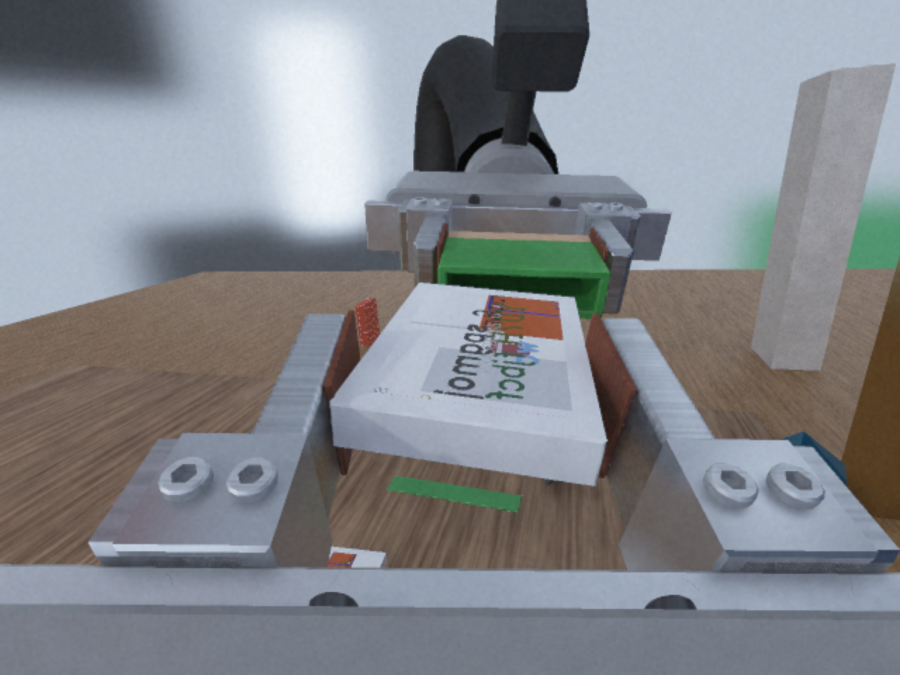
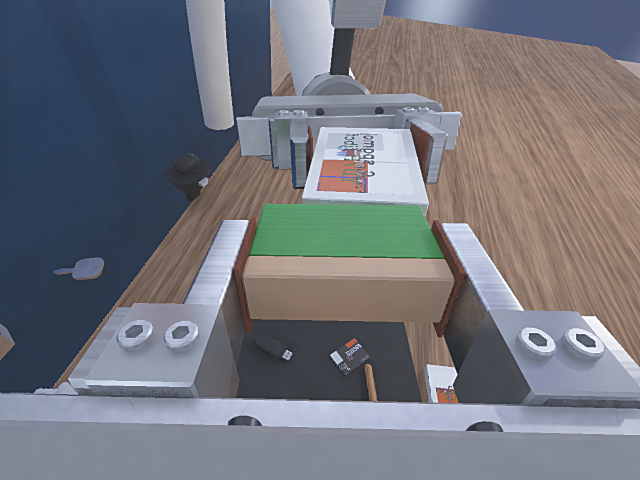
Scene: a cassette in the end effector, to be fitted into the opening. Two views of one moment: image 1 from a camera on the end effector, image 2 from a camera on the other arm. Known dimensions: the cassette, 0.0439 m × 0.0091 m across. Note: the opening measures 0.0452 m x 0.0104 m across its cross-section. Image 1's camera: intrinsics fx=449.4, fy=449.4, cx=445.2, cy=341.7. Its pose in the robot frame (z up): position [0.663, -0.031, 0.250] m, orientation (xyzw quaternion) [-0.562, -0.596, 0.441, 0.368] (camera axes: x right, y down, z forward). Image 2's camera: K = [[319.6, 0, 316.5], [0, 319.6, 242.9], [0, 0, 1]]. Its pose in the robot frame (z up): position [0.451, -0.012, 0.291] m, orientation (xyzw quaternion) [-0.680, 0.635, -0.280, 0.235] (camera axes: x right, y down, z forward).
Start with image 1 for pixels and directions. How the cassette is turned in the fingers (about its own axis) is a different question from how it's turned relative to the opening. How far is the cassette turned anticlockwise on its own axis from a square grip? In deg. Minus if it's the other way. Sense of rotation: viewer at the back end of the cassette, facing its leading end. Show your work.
Across its leading end, its midline runs from [420, 297] to [570, 312]
Square in the fingers, that would run from [420, 298] to [570, 310]
So it's rolled about 1° clockwise
Final answer: -1
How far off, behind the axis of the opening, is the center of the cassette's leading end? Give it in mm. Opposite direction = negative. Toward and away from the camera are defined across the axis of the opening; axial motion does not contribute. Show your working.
Image 1: leading end at [493, 304], opening at [521, 293]
Image 2: leading end at [363, 211], opening at [340, 224]
Let g be the gap along the axis, d the offset away from image 1's camera, and s the offset to the right in image 1
s ≈ -8.3 mm
In image 1 it looks 2.0 mm out along the axis: 0.42 g + 0.9 d + 0.06 s = 2.0
In image 2 it looks 4.2 mm out along the axis: 0.55 g - 0.81 d + 0.21 s = 4.2
Solving: g = 8.8 mm, d = -1.3 mm
Final answer: -1.3
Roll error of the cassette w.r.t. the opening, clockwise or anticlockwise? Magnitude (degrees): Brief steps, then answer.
Across its leading end, its midline runs from [420, 297] to [570, 312]
Matched to the opening, that would run from [420, 298] to [570, 310]
So it's rolled about 1° clockwise
Final answer: 1° clockwise
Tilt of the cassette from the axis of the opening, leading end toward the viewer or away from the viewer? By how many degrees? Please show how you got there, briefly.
If it were straight, the cassette would be seen about 26° from end-on
It's seen about 21° from end-on
Its back end leans 26 - 21 = 5° toward the viewer, so its leading end points away from the viewer
Final answer: 5° away
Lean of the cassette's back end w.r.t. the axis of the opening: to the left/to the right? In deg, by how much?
5° left
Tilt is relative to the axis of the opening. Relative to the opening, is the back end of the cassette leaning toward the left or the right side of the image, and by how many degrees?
Toward the left side, 5 degrees
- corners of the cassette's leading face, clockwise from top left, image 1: [420, 283], [572, 298], [567, 325], [420, 310]
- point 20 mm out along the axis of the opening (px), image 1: [525, 324]
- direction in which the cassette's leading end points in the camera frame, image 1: [0.18, -0.42, 0.89]
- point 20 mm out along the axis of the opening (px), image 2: [338, 196]
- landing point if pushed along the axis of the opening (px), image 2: [365, 224]
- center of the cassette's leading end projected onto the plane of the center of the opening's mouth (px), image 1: [493, 291]
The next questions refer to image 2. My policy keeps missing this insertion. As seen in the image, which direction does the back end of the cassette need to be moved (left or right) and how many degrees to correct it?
Left, 6 degrees
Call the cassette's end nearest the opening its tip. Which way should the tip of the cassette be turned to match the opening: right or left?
Right
